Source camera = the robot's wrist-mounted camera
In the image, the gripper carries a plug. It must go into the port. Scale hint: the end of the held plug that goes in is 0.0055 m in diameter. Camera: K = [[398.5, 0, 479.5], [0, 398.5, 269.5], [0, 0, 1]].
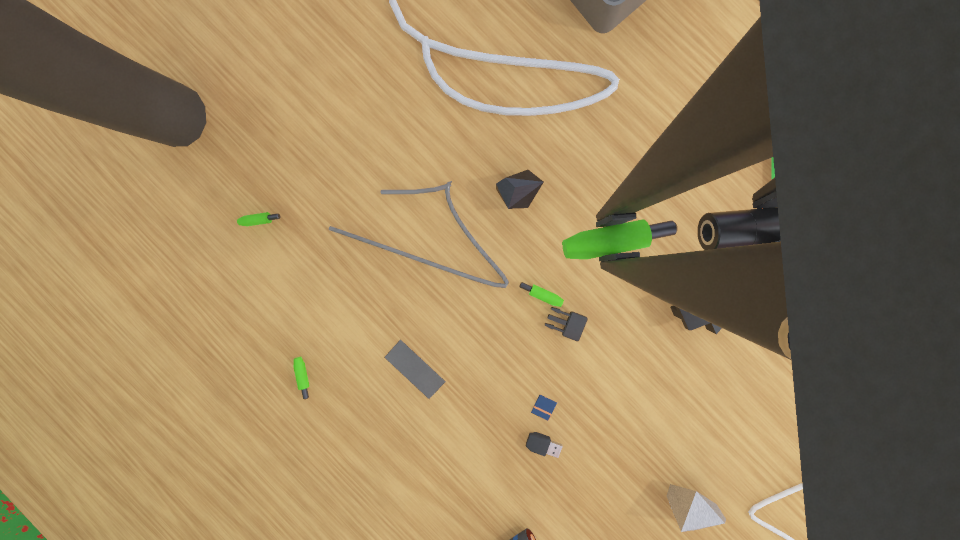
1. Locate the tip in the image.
(674,227)

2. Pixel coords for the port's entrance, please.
(707,232)

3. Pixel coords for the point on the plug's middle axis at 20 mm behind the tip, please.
(621,238)

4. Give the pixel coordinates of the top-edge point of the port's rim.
(707,223)

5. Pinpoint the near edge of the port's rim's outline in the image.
(712,232)

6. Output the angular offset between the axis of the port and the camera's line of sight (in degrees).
60.4°

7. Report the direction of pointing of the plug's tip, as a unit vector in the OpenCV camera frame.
[0.98, -0.20, -0.01]

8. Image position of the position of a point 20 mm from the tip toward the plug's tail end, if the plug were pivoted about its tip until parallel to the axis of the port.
(620,231)

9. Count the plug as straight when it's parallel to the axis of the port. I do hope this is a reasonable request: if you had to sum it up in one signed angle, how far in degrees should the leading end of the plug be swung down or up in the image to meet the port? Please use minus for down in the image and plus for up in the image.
-6.8°

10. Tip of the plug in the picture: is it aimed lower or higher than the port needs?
higher

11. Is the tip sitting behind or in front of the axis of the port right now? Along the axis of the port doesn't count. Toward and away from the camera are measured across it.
behind

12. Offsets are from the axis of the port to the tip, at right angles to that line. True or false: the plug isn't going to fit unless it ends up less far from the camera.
True

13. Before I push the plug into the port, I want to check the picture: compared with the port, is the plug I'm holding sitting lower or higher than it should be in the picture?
higher

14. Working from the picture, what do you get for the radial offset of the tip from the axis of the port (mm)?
11.6 mm
